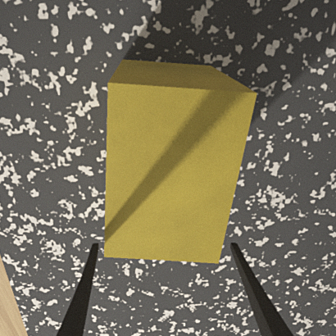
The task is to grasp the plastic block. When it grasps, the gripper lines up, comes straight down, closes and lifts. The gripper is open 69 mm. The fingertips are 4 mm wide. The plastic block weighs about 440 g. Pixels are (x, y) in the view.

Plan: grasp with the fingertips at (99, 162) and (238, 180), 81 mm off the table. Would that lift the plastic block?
Yes.
